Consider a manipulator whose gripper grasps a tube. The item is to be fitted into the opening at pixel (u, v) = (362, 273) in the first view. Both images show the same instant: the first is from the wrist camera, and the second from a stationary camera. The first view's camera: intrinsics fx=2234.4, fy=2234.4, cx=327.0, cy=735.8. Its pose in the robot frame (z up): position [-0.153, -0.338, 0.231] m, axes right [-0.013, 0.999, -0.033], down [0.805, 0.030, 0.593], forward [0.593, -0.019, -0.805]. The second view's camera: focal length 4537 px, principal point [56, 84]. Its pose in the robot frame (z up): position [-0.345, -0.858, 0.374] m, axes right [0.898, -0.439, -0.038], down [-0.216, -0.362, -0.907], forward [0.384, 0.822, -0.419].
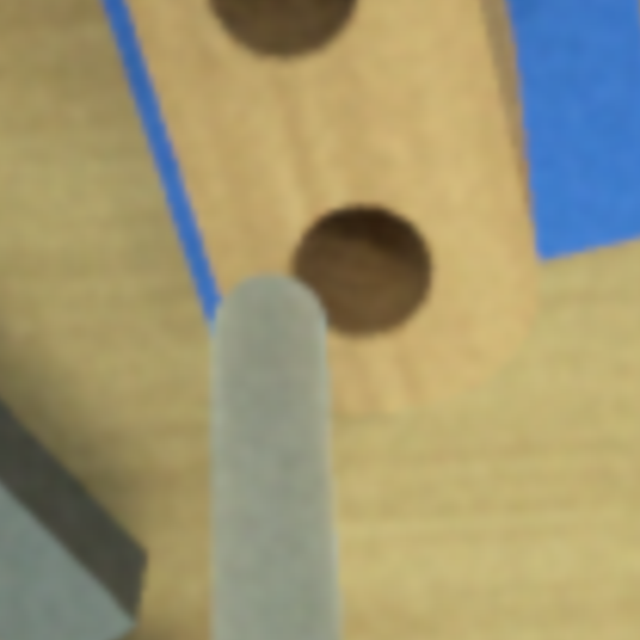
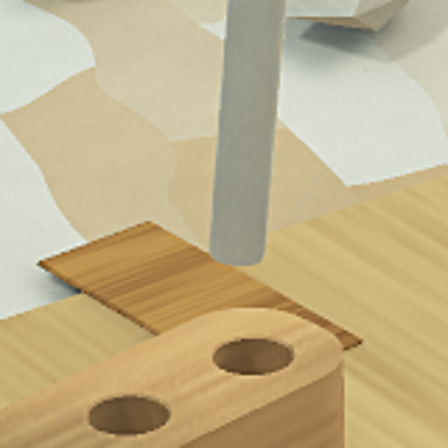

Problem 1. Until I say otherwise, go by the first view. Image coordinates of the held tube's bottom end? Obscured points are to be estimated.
[269, 316]
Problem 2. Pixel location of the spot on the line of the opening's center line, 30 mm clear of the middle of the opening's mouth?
[353, 449]
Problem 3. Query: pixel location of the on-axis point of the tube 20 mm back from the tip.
[273, 484]
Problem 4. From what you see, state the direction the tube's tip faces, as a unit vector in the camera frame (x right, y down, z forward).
[-0.03, -0.70, 0.71]
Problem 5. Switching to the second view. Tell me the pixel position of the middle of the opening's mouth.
[252, 354]
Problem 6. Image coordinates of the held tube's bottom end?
[236, 256]
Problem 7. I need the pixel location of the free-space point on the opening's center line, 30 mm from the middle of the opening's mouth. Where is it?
[248, 170]
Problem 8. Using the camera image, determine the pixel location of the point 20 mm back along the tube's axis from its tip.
[247, 123]
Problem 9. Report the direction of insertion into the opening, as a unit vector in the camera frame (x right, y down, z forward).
[0.04, 0.91, 0.42]
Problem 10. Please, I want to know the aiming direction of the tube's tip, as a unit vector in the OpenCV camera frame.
[-0.06, 0.95, 0.30]
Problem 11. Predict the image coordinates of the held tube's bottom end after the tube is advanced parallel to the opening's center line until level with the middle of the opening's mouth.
[239, 383]
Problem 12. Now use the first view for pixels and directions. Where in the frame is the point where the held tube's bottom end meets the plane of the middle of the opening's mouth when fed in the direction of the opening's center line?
[282, 206]
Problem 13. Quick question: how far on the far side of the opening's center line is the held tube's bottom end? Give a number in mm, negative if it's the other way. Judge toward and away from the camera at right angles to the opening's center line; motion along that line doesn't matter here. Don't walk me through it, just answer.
-5.2
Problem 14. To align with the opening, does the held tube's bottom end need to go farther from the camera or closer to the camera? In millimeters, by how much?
5.2 mm farther
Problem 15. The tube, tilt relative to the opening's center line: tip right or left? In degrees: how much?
4 deg left
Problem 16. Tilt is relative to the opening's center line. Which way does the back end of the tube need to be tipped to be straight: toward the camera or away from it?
The back end needs to be tipped toward the camera.
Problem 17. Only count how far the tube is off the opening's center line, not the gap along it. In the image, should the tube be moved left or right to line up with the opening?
Right
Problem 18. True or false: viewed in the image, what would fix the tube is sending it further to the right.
True
